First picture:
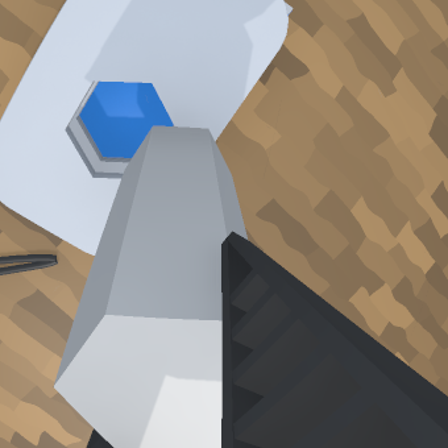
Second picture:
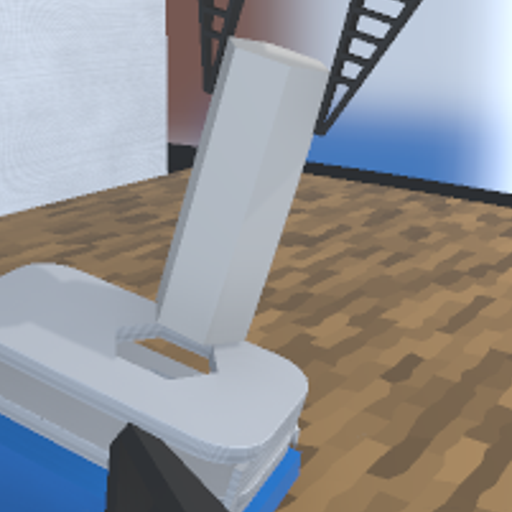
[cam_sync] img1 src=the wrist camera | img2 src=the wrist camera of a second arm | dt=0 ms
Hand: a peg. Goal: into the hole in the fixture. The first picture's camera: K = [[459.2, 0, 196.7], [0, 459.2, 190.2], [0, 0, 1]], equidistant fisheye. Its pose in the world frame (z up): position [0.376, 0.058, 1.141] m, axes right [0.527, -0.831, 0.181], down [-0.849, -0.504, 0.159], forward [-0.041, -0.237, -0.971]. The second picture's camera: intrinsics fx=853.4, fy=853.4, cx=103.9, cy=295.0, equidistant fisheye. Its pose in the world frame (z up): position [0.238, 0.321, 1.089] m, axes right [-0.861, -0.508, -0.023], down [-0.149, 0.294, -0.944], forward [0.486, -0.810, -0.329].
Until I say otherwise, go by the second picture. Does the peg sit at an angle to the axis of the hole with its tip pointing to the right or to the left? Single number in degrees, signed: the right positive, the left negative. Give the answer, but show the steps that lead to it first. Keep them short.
Tip at (199, 319)
50 mm back along its center line: (234, 207)
If it were straight, that would be at (228, 204)
The difference has a component of 6.0 px to the right
At about 2.62 px/mm, that's 6.0 / 2.62 = 2.3 mm
Its back end leans asin(2.3 / 50) = 3° that way, so its tip points to the left
Answer: -3
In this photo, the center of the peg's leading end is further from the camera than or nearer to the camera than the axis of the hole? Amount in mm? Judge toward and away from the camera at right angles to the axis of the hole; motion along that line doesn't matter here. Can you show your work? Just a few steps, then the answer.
The second picture: tip at (199, 319), hole at (166, 349)
The first picture: tip at (178, 171), hole at (121, 131)
Let g be the gap along the axis, d the offset away from the second picture's camera, and s the offset to the right in the second picture
s ≈ 9.8 mm
In the second picture it looks 15.2 mm out along the axis: 0.88 g + 0.47 d - 0.01 s = 15.2
In the first picture it looks 26.6 mm across the axis (right is positive): 0.98 d + 0.22 s = 26.6
Solving: g = 4.1 mm, d = 24.9 mm
Answer: 24.9 mm further
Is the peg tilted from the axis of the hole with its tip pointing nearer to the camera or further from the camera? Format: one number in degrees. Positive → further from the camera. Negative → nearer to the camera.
1
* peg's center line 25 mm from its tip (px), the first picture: (177, 198)
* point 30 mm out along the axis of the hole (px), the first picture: (111, 152)
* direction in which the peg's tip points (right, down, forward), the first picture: [-0.02, -0.39, 0.92]
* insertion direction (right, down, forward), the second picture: [-0.18, 0.88, 0.43]
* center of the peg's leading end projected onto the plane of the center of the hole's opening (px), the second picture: (197, 327)
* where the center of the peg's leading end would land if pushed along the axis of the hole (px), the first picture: (178, 168)
